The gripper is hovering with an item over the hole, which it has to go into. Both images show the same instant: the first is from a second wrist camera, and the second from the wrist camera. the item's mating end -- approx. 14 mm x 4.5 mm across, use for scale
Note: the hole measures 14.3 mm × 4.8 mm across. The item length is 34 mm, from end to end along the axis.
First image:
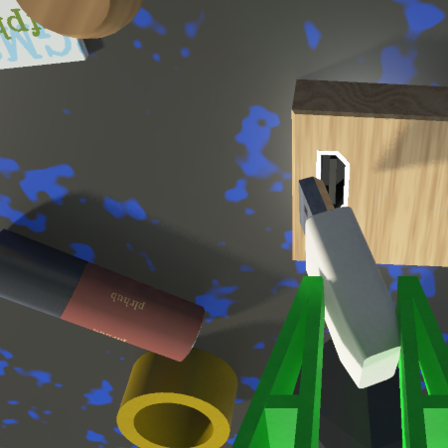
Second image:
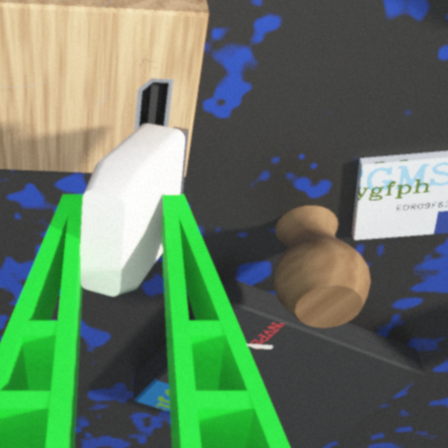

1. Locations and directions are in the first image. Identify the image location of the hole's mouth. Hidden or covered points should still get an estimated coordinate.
(332, 184)
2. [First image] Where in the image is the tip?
(310, 197)
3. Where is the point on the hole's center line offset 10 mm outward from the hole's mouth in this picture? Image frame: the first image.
(330, 216)
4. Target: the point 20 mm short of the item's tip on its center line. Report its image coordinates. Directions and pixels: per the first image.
(348, 292)
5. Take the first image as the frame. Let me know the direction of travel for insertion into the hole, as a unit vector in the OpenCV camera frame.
[0.00, -0.61, 0.79]
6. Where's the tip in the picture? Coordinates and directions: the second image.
(173, 162)
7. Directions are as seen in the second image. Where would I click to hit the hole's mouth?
(152, 112)
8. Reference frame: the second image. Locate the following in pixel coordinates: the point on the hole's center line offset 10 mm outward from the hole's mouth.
(154, 147)
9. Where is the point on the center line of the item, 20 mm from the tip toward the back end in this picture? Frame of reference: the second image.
(136, 205)
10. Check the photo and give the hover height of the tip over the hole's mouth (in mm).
9.4
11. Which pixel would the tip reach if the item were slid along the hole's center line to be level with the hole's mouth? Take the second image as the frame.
(171, 130)
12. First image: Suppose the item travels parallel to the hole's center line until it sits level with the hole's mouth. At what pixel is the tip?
(313, 167)
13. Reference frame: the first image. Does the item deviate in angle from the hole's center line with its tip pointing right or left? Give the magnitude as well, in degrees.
23.0° left
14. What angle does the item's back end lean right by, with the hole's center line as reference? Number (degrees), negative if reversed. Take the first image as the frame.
23.0
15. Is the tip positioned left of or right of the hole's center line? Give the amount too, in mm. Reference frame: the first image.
4.0 mm left
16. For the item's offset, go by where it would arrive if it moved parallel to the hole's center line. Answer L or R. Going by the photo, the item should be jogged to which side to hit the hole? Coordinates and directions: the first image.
R
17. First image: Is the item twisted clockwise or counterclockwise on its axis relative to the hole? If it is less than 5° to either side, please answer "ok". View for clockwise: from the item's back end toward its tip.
ok
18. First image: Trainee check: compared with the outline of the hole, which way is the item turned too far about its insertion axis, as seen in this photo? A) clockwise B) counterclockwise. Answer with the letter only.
B
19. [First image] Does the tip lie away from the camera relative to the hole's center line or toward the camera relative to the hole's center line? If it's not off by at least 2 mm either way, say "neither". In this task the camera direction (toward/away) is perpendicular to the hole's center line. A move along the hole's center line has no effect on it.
Toward
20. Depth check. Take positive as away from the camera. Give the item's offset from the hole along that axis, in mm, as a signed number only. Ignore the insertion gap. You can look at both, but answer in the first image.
-3.8
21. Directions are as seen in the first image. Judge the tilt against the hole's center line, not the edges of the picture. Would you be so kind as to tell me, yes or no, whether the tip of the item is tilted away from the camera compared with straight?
No
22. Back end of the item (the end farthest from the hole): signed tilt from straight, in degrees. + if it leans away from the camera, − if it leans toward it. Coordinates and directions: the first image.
18.3°
